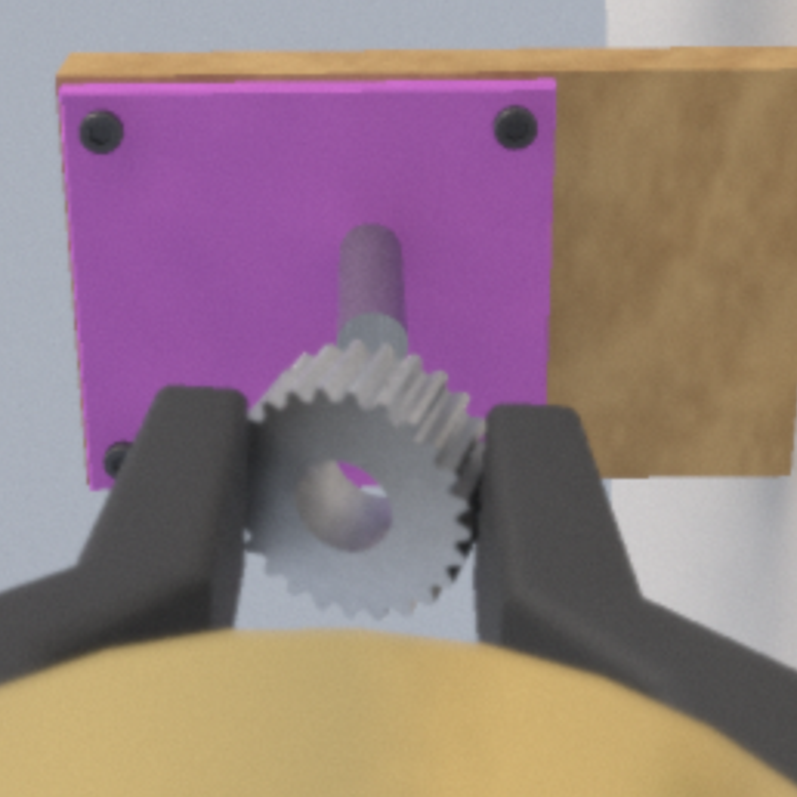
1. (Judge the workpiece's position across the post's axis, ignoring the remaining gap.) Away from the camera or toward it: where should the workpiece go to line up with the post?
Away from it

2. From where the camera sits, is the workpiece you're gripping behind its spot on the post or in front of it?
In front

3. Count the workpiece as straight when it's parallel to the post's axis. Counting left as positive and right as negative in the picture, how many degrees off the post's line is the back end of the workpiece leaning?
20°
